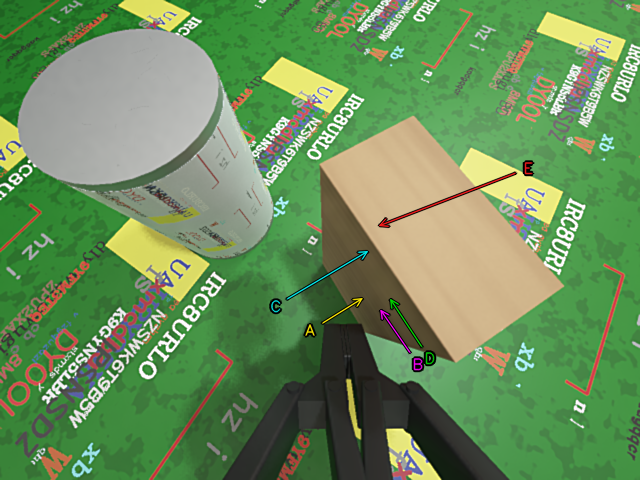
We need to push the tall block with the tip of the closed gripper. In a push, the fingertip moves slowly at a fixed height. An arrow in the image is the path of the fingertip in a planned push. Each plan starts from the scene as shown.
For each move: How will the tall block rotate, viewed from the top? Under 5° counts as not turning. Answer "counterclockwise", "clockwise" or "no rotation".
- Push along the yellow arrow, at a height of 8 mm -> counterclockwise
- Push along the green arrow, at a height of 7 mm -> counterclockwise
